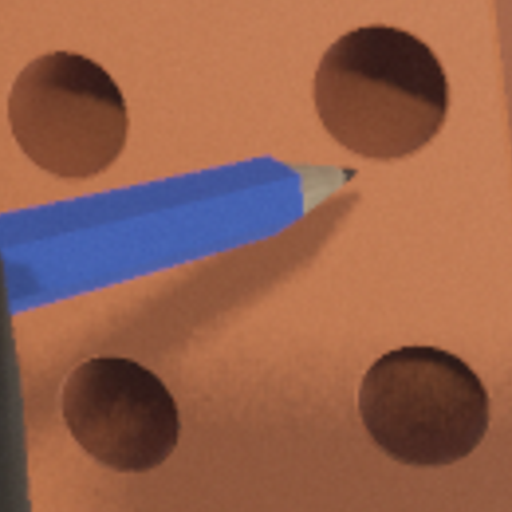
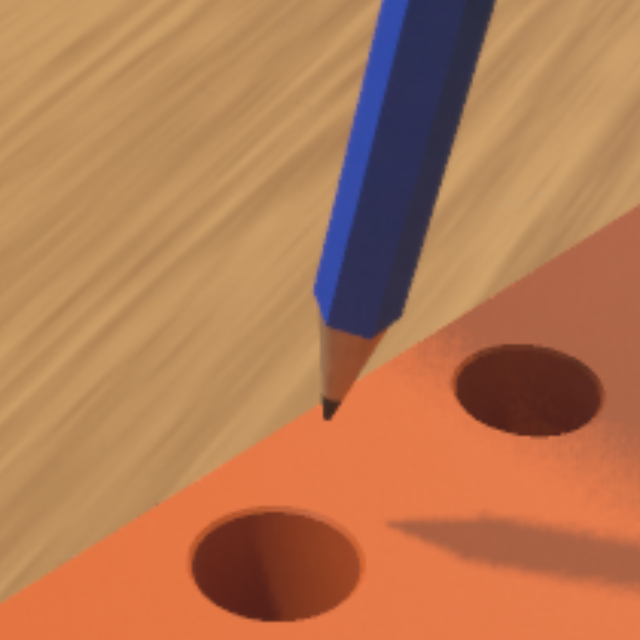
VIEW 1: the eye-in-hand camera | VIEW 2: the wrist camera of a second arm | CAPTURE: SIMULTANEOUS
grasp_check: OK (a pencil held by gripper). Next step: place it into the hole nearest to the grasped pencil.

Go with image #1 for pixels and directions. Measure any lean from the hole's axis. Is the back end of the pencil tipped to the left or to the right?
left

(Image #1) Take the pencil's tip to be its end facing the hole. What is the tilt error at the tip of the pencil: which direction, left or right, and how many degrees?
Right, 16.8°

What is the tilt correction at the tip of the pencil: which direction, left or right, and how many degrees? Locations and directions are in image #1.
Left, 16.8°

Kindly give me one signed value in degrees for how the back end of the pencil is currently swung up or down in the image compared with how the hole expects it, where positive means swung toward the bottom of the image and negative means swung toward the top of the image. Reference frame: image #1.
-5.9°

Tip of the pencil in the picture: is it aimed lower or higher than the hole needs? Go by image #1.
lower

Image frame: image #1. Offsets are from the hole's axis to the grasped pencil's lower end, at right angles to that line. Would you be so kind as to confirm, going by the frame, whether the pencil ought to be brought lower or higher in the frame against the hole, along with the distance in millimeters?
Higher, 5.4 mm

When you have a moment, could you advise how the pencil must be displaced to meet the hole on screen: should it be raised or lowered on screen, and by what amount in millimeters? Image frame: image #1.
Raised, 5.4 mm

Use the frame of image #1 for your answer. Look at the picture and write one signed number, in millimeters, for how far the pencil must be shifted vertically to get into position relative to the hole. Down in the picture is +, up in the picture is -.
-5.4 mm
